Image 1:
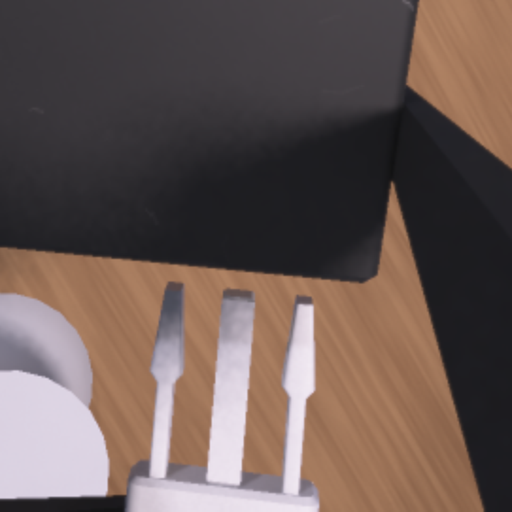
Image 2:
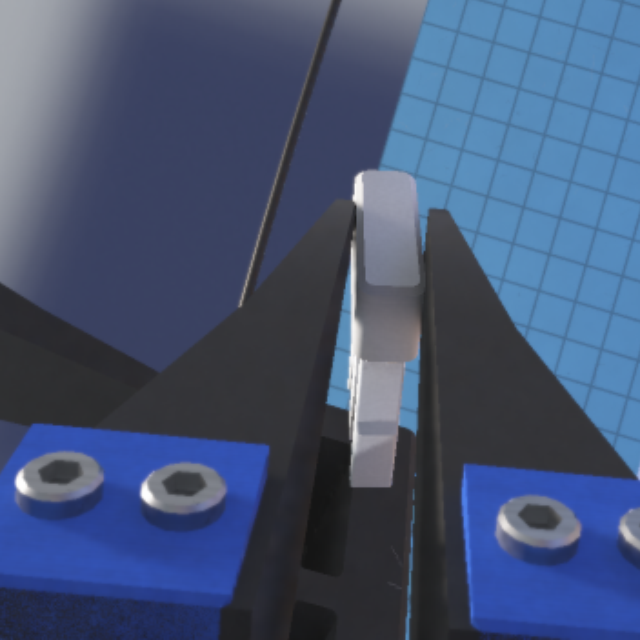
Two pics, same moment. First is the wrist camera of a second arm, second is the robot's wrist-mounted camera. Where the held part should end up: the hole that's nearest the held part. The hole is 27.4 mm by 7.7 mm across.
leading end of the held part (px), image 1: [239, 293]
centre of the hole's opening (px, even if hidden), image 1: [214, 220]
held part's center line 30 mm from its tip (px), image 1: [223, 483]
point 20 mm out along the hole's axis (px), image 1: [200, 334]
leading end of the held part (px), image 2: [368, 430]
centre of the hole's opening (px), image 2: [328, 502]
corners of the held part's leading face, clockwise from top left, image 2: [348, 379], [385, 380], [391, 487], [349, 486]
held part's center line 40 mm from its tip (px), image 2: [387, 242]
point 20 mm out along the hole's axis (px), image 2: [368, 426]
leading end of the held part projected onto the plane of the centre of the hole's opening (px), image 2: [343, 479]
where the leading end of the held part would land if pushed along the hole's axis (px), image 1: [248, 218]
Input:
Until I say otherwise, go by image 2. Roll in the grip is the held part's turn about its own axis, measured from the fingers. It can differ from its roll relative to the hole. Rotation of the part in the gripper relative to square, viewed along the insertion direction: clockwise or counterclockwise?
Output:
Counterclockwise
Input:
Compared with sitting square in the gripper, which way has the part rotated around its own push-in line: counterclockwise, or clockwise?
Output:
It has rotated counterclockwise, by 5.7 degrees.
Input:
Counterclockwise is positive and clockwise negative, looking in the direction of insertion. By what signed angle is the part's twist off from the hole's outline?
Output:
+5.8°
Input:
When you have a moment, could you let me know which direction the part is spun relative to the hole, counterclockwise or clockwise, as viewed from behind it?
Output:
Counterclockwise
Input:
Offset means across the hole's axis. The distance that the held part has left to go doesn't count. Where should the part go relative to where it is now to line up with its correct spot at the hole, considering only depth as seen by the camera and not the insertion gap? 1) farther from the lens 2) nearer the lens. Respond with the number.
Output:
2
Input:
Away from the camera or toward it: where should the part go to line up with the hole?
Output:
Toward it
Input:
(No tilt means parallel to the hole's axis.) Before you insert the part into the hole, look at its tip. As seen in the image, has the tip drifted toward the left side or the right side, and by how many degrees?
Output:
The right side, 15.3 degrees
